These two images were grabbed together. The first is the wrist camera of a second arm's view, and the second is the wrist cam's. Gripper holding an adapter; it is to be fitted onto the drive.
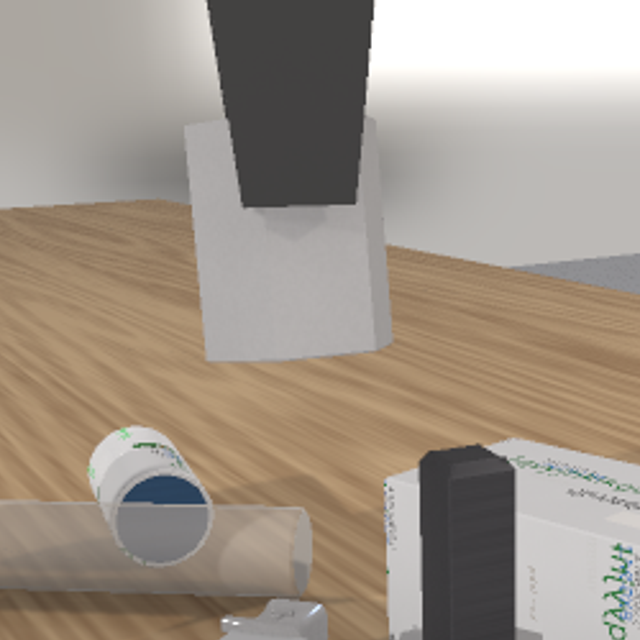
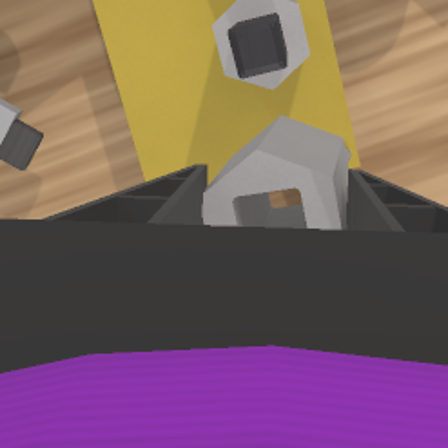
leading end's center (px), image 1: (302, 352)
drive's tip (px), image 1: (466, 453)
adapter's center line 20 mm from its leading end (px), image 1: (291, 221)
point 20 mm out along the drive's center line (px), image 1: (464, 337)
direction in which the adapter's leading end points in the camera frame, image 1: [0.07, 0.99, 0.13]
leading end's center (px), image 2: (293, 177)
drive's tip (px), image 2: (257, 49)
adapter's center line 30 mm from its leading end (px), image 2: (275, 217)
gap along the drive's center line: 20.8 mm
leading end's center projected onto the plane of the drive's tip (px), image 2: (292, 159)
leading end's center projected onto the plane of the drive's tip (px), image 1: (308, 481)
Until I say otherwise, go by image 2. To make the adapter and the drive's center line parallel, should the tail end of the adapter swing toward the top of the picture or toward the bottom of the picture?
up
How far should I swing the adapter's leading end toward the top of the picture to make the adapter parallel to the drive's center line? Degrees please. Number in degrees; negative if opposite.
-2
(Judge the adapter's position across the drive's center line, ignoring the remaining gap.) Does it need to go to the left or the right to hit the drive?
left
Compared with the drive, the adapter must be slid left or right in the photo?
Left
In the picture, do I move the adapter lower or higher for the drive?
Move it higher in the picture.
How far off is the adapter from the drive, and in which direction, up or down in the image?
27.6 mm down
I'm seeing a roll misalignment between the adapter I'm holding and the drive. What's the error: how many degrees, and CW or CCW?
3° CW
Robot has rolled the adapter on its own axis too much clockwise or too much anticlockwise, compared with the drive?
clockwise
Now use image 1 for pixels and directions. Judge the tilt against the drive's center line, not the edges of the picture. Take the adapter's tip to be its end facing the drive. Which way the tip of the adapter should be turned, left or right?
It should be turned to the left.
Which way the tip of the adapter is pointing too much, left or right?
It points too much to the right.
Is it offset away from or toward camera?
Toward
